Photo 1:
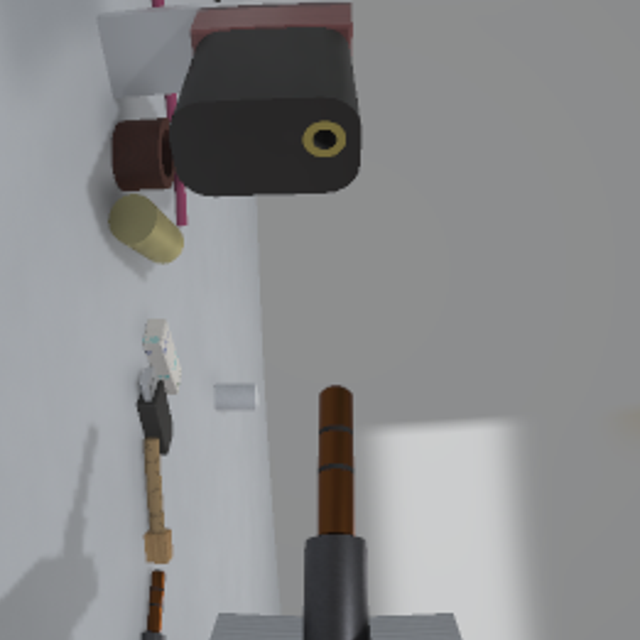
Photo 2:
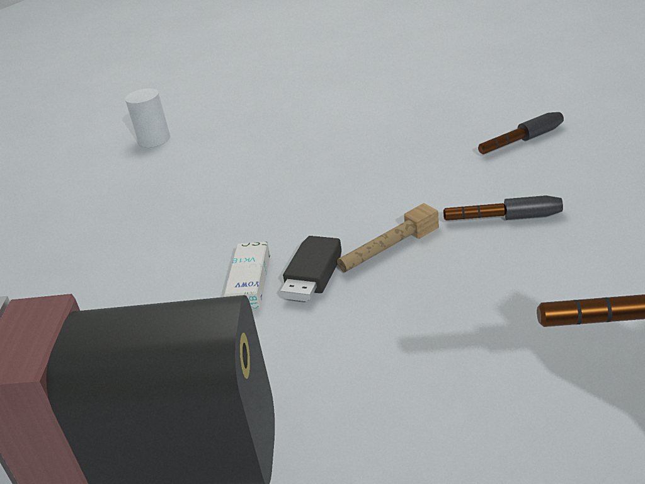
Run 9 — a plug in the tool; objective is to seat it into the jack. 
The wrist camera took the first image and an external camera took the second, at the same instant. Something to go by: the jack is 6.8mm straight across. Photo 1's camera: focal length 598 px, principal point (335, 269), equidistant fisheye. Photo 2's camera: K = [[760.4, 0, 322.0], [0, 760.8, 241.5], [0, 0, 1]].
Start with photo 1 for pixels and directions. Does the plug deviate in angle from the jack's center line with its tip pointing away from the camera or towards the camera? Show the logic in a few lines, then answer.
Tip at (335, 391)
30 mm back along its center line: (335, 542)
If it were straight, that would be at (343, 541)
The difference has a component of 1.5 px away from the camera
At about 1.78 px/mm, that's 1.5 / 1.78 = 0.8 mm
Its rear end leans asin(0.8 / 30) = 2° that way, so its tip points towards the camera
So: Towards

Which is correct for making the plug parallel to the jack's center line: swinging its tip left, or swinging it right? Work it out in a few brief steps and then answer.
Tip at (335, 391)
30 mm back along its center line: (335, 542)
If it were straight, that would be at (343, 541)
The difference has a component of 7.8 px left
At about 6.04 px/mm, that's 7.8 / 6.04 = 1.3 mm
Its rear end leans asin(1.3 / 30) = 2° that way, so its tip points right
So: Left

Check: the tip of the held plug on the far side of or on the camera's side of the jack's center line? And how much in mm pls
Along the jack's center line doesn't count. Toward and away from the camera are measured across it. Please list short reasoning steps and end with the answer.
Photo 1: tip at (335, 391), jack at (324, 139)
Photo 2: tip at (538, 315), jack at (244, 355)
Let g be the gap along the axis, d the offset away from photo 1's camera, and s the offset to the right in photo 1
s ≈ -0.3 mm
In photo 1 it looks 46.9 mm out along the axis: 0.56 g + 0.83 d = 46.9
In photo 2 it looks 75.6 mm out along the axis: 0.98 g + 0.14 d - 0.14 s = 75.6
Solving: g = 76.4 mm, d = 5.0 mm
So: Far side, 5.0 mm

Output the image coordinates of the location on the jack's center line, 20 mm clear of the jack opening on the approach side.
(326, 184)

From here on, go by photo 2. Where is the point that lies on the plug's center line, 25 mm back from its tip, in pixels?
(637, 307)

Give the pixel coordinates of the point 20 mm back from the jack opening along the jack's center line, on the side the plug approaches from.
(321, 348)

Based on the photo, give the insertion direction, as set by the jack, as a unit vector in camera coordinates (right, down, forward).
[-0.99, 0.10, 0.08]

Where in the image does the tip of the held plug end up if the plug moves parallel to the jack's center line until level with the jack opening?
(246, 341)

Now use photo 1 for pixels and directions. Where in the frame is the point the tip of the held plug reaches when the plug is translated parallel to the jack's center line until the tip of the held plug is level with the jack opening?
(324, 155)
